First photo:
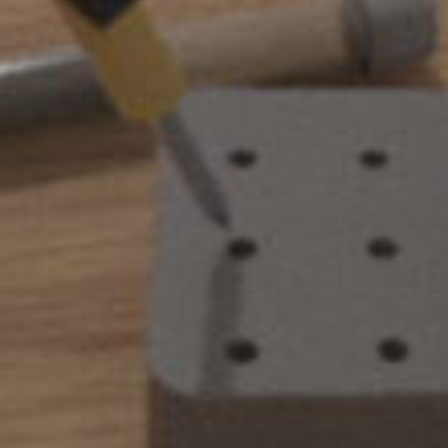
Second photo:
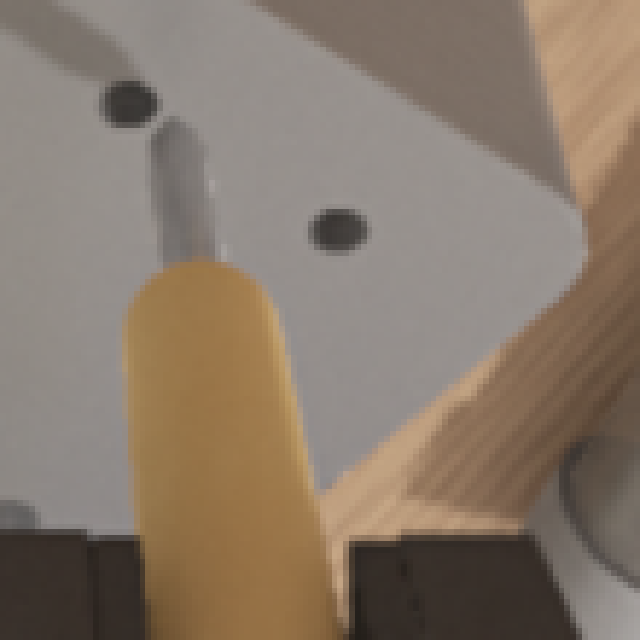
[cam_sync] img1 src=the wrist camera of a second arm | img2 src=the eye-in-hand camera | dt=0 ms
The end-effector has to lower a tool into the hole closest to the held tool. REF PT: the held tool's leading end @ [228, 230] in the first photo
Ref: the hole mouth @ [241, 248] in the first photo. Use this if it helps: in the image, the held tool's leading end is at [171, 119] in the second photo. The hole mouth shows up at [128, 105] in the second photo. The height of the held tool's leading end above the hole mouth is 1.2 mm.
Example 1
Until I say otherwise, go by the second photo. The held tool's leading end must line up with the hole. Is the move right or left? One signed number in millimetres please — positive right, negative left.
-3.0
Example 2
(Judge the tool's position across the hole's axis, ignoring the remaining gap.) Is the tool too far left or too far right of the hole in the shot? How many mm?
Right, 3.0 mm
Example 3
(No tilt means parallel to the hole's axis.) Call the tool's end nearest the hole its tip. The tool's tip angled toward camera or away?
away
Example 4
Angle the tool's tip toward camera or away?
toward
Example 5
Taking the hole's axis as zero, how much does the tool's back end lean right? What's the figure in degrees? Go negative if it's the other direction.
1
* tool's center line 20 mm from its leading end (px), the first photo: [182, 149]
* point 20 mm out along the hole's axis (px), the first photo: [246, 133]
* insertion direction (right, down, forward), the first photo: [-0.09, 0.86, 0.50]
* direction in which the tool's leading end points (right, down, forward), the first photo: [0.22, 0.66, 0.72]
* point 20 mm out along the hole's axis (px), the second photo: [136, 346]
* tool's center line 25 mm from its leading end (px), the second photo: [193, 279]
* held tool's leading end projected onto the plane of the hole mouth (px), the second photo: [170, 105]
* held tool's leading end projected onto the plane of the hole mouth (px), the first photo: [228, 237]
